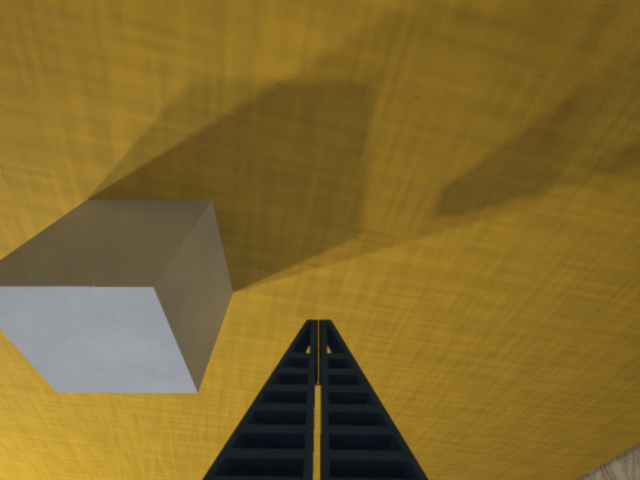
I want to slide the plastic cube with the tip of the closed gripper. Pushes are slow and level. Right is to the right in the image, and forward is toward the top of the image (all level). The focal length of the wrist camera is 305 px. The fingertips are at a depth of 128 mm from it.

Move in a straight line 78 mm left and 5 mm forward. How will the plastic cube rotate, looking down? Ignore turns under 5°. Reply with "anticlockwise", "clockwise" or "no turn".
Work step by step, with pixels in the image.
The push goes from [318, 329] to [131, 320].
In the image, it goes mostly left.
The center of mass is at [138, 290]. Projected to the push's height, it's at [117, 320].
The push's line passes through the center of mass.
Pushing left, through the center of mass, slides it with almost no turn.
Answer: no turn

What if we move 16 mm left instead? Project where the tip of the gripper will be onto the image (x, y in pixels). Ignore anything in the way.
[279, 329]

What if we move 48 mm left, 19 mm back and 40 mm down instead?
[235, 295]
